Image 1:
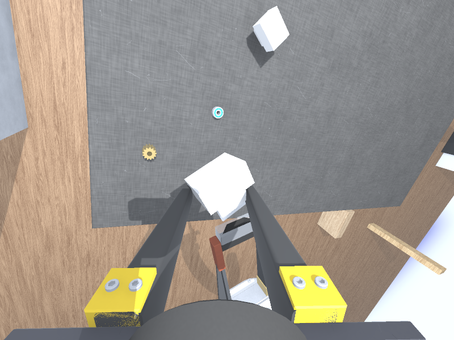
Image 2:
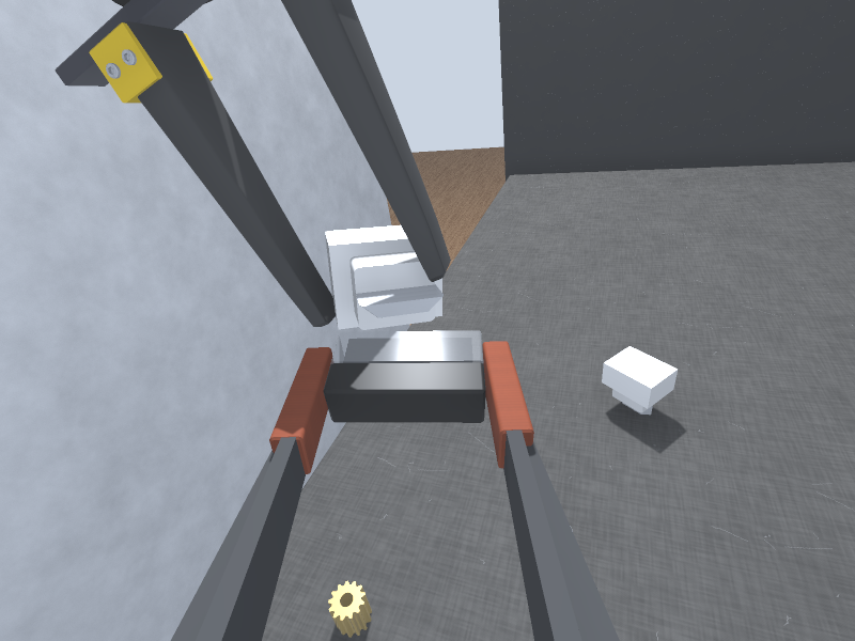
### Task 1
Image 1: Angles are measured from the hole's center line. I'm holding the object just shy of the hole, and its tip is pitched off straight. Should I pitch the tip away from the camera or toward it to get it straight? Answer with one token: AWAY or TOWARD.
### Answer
AWAY
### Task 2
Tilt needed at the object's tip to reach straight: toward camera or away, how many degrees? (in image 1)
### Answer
Away, 2.4°
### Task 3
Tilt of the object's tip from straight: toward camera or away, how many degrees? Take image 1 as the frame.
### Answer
Toward, 2.4°
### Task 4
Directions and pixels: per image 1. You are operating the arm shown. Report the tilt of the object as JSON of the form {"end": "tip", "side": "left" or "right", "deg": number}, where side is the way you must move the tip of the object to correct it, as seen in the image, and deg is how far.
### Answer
{"end": "tip", "side": "left", "deg": 22.9}
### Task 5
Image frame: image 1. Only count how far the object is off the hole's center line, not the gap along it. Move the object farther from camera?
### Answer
Yes
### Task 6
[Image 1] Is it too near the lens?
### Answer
Yes
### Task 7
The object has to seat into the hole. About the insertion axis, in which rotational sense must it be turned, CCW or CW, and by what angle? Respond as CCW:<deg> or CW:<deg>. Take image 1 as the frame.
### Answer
CW:3.6
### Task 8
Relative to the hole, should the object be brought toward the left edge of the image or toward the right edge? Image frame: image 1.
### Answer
It should be brought toward the right edge.
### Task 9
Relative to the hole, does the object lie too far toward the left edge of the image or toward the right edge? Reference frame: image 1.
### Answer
It lies too far toward the left edge.
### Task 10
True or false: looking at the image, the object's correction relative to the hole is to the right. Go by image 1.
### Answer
True
